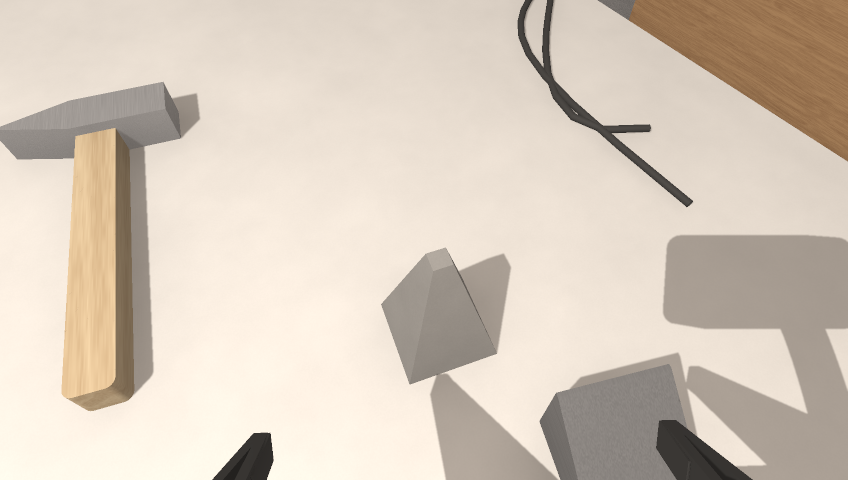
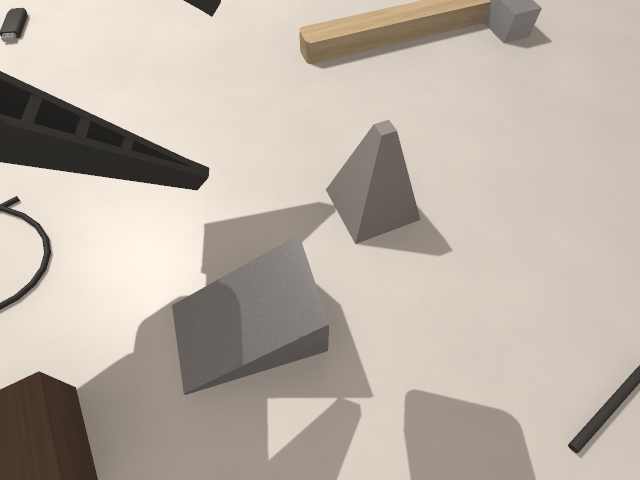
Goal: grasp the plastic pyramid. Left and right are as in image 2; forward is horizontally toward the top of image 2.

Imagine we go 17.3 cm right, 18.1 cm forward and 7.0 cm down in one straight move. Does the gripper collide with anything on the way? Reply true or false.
false
